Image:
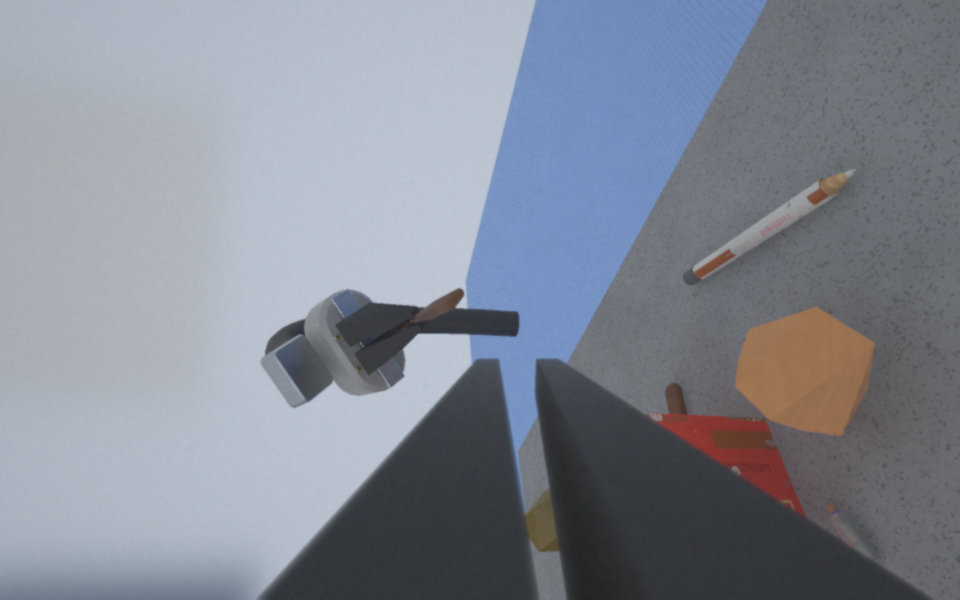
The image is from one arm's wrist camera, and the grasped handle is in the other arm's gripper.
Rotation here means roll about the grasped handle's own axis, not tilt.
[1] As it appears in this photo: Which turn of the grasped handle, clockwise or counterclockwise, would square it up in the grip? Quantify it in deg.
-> Clockwise, 16.1°
